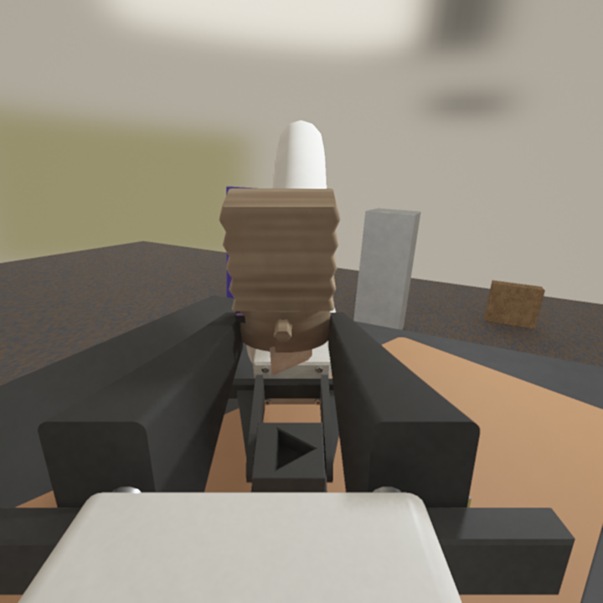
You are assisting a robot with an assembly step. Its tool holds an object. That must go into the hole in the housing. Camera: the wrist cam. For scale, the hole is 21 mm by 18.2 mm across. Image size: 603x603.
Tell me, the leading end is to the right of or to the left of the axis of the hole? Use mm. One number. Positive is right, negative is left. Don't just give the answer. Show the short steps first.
Leading end at [286, 360], hole at [289, 448]
Gap along the axis ≈ 60.3 mm
Pushed straight in, it lands at [289, 448]
Its miss has a component of 0.0 px right
Scale that way ≈ 2.09 px/mm
Offset = 0.0 / 2.09 = 0.0 mm
Answer: 0.0
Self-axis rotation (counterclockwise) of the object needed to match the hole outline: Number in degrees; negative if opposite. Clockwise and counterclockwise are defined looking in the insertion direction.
0
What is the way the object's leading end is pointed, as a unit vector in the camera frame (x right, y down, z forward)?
[0.00, 0.80, 0.61]
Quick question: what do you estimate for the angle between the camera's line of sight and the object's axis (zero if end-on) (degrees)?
44
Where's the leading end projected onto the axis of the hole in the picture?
[286, 360]
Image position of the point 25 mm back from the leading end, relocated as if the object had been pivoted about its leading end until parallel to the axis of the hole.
[284, 308]
